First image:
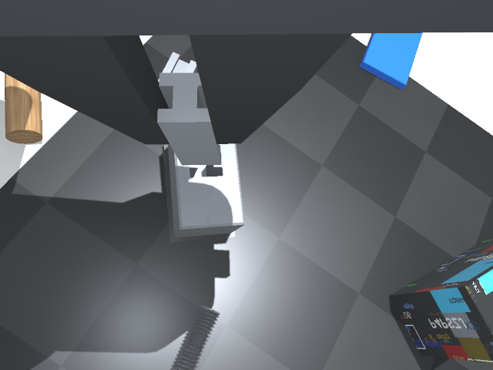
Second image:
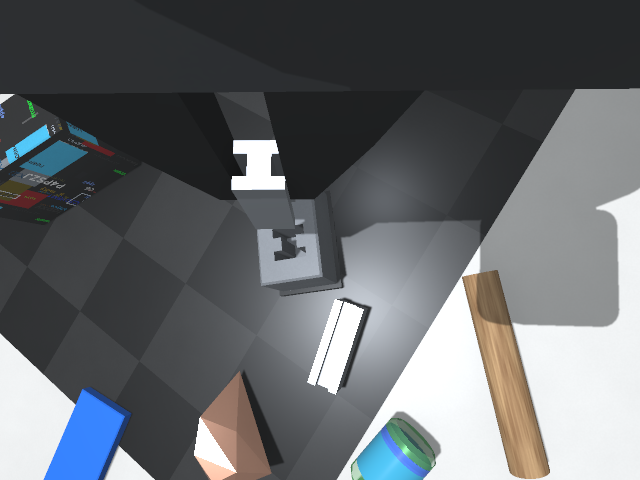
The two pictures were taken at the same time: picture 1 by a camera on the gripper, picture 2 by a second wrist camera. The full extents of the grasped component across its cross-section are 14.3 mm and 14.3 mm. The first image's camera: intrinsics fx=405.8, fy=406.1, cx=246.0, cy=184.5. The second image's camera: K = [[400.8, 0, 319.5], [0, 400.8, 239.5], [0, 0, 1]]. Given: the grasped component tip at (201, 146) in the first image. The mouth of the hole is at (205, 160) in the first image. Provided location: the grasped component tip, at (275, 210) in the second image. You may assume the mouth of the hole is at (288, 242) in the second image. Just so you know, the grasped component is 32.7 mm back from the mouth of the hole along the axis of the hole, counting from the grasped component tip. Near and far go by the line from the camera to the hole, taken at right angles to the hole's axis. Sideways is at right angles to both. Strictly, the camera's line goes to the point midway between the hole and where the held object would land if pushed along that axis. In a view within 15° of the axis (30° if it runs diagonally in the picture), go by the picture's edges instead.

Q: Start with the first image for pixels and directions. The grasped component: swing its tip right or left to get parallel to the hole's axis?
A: left

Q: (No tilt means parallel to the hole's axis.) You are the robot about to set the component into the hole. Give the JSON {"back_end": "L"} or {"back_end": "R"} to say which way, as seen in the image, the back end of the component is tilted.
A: {"back_end": "L"}

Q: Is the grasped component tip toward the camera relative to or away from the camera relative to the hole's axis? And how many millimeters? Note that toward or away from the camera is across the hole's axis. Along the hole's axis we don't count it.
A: toward, 7 mm

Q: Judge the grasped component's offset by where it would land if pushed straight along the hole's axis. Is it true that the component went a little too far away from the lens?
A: No

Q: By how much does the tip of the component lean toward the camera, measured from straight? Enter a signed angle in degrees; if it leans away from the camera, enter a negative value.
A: -7°

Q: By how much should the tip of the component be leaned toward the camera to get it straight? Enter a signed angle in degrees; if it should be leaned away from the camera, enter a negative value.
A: 7°

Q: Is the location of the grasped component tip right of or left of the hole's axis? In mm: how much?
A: left, 4 mm

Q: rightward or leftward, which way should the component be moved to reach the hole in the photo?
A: rightward

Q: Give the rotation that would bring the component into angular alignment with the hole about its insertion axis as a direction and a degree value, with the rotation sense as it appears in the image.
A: anticlockwise 6 deg

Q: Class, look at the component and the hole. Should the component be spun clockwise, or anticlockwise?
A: anticlockwise
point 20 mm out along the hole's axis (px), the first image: (213, 146)
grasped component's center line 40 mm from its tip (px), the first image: (185, 98)
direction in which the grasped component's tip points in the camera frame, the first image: [0.00, 0.23, 0.97]
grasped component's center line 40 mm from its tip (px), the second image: (259, 165)
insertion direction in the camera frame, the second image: [0.26, 0.20, 0.94]
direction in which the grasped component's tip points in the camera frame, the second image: [0.00, 0.23, 0.97]
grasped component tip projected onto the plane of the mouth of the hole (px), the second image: (302, 230)
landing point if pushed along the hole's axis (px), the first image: (191, 170)
